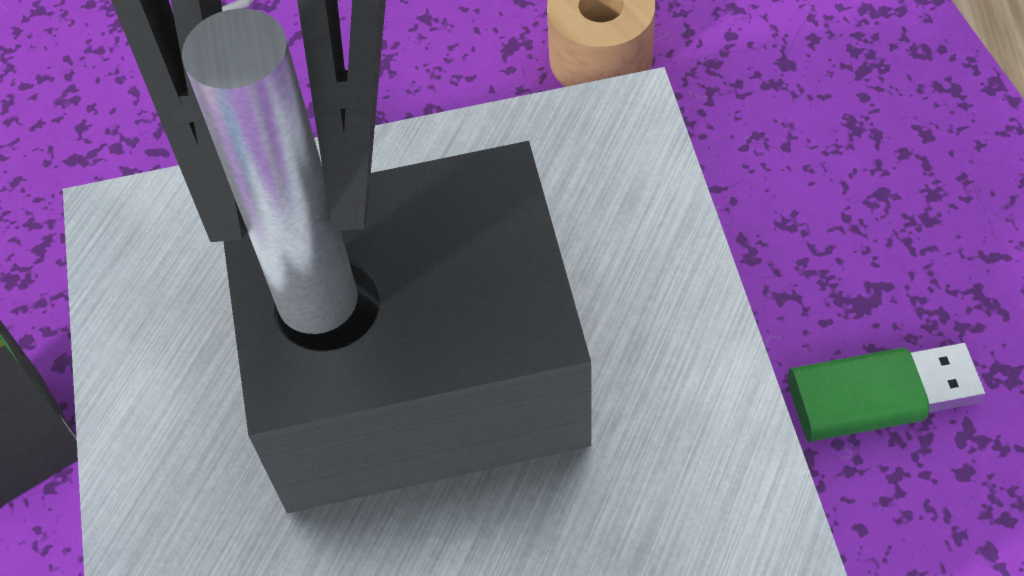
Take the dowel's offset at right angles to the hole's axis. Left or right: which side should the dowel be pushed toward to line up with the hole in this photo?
right
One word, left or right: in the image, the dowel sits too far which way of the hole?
left
